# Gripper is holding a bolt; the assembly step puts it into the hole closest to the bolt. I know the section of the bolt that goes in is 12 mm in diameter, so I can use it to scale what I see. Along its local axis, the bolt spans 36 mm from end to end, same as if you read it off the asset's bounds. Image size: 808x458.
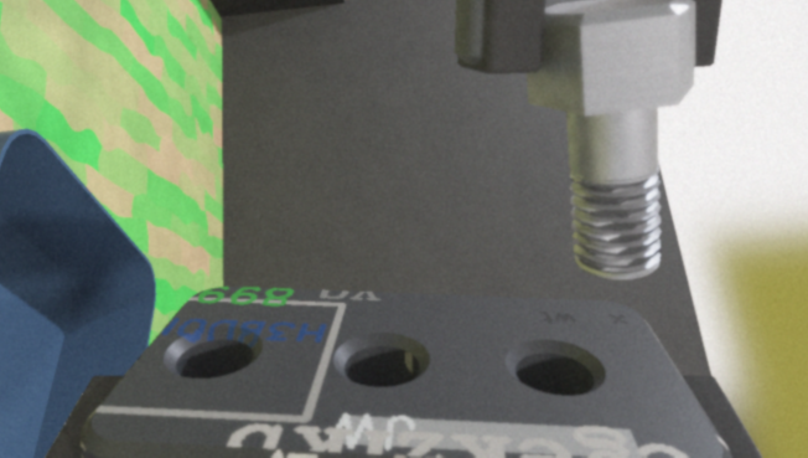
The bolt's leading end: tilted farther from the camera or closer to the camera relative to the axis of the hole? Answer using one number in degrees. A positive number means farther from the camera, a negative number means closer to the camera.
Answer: +5
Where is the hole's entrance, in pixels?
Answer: (554, 365)
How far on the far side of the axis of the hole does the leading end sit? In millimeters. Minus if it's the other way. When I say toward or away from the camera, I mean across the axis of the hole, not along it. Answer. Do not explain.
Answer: -3.0
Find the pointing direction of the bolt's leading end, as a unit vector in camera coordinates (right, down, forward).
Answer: [0.13, 0.95, 0.29]
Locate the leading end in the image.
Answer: (616, 261)
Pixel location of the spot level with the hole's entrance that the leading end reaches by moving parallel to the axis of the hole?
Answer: (603, 385)
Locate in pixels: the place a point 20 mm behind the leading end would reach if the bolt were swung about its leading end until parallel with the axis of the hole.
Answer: (630, 124)
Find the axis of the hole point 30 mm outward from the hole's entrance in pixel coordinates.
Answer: (569, 185)
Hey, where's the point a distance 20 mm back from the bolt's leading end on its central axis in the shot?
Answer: (611, 127)
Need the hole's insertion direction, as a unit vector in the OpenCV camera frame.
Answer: [-0.01, 0.97, 0.24]
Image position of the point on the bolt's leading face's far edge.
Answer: (616, 243)
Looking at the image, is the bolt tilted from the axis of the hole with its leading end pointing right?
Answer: yes
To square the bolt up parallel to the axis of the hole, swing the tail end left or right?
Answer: right
